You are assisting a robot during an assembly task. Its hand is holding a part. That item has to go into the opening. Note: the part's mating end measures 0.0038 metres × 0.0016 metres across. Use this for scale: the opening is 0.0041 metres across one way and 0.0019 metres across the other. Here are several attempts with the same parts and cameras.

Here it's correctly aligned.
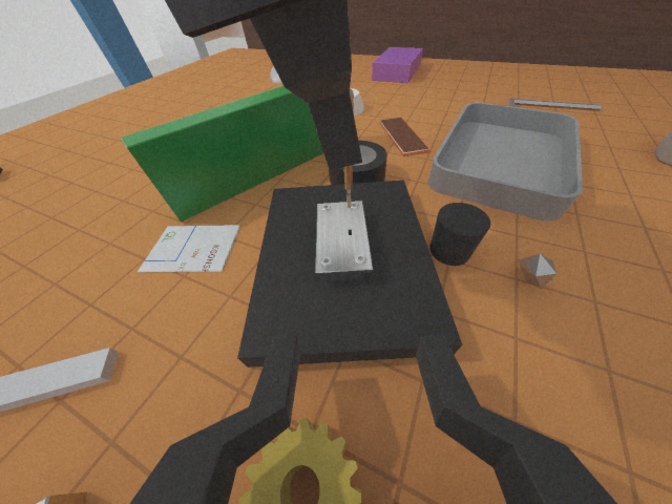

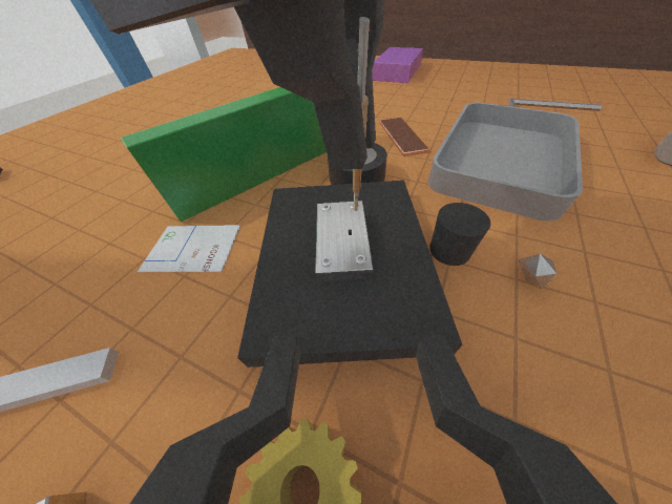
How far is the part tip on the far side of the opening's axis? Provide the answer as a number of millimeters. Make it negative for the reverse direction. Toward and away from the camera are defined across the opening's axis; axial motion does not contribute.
0
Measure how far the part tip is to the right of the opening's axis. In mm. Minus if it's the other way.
3
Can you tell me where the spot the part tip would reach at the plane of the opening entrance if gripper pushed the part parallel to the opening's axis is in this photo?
(355, 231)

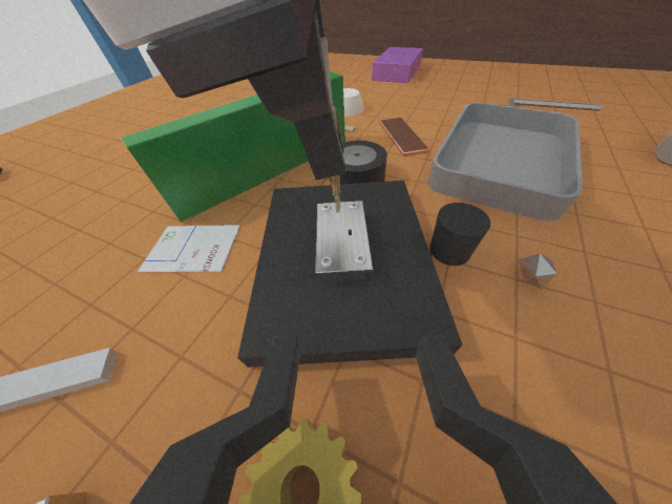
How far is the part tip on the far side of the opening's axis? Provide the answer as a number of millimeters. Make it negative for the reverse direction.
5
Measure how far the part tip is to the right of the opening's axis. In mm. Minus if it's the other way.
-6
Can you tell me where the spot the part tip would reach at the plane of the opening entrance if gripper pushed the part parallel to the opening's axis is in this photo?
(339, 226)

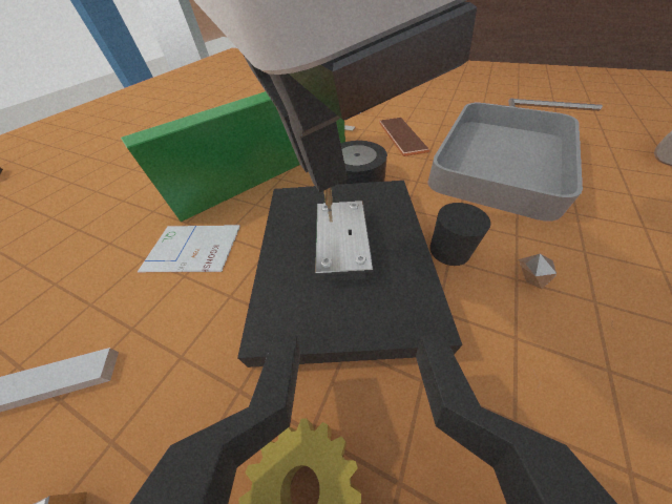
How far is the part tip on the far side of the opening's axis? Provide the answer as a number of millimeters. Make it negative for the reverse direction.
0
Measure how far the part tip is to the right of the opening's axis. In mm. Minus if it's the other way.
-10
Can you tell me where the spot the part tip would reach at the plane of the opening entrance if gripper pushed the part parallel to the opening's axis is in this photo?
(332, 233)
